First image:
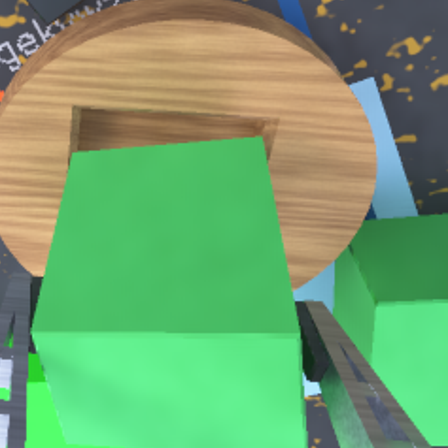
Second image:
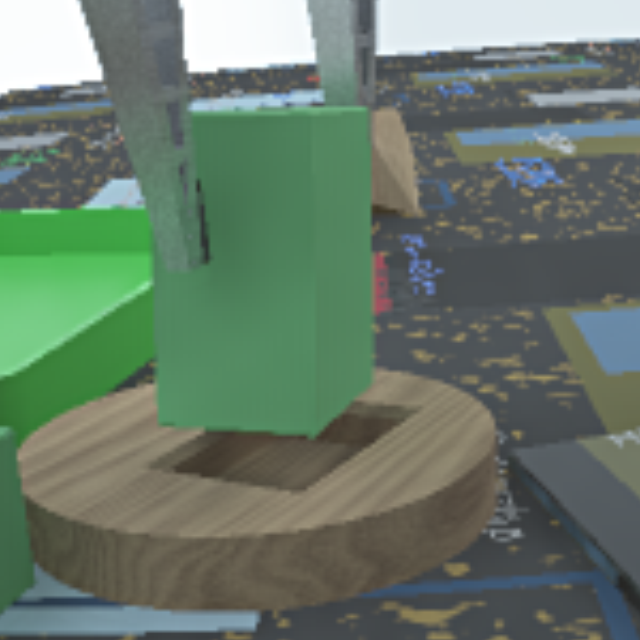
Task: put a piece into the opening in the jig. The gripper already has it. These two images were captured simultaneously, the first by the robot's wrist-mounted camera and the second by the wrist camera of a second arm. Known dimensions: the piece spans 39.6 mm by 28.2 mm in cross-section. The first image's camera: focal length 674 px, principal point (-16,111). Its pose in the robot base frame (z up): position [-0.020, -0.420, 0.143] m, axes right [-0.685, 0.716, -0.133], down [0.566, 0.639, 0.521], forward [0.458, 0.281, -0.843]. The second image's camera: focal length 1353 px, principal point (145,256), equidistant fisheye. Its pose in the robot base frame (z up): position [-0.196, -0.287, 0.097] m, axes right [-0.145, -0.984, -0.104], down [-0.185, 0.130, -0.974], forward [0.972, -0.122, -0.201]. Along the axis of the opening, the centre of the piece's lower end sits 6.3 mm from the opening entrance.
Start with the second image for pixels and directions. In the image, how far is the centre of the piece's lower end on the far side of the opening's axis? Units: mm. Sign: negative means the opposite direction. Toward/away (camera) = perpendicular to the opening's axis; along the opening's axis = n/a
0.0
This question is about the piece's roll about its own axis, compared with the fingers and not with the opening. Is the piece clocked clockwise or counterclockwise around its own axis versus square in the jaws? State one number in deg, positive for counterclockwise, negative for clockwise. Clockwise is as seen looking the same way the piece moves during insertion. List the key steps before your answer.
Across its leading end, its midline runs from (201,401) to (344,409)
Square in the fingers, that would run from (212,396) to (334,414)
So it's rolled about 18° counterclockwise
Answer: 18
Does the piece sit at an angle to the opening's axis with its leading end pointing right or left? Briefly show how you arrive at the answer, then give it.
Leading end at (271,405)
50 mm back along its center line: (265,127)
If it were straight, that would be at (247,130)
The difference has a component of 18.0 px right
At about 5.74 px/mm, that's 18.0 / 5.74 = 3.1 mm
Its back end leans asin(3.1 / 50) = 4° that way, so its leading end points left
Answer: Left
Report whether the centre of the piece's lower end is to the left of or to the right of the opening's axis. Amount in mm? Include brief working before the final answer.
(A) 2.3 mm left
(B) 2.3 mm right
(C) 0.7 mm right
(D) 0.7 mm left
Leading end at (271,405), opening at (287,437)
Gap along the axis ≈ 6.3 mm
Pushed straight in, it lands at (274,438)
Its miss has a component of 12.9 px left
Scale that way ≈ 5.5 px/mm
Offset = 12.9 / 5.5 = 2.3 mm
Answer: A
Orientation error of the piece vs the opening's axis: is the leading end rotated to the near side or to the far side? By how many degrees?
Near side, 5°
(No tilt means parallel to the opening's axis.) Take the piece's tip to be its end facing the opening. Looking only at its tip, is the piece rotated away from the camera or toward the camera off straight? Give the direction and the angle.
Toward the camera, 5°
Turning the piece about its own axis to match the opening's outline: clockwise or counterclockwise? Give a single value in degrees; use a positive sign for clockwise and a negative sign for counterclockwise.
15
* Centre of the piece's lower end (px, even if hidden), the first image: (171,195)
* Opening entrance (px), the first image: (164,171)
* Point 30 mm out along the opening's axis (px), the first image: (178,263)
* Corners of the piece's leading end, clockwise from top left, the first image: (75,152), (259,137), (267,238), (97,244)
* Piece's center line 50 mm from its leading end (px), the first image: (169,382)
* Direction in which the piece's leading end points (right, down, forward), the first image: [0.24, -0.51, 0.83]
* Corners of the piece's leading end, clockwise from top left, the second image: (161,426), (235,379), (369,386), (314,436)
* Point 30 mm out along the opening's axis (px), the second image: (274,277)
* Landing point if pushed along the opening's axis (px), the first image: (168,178)
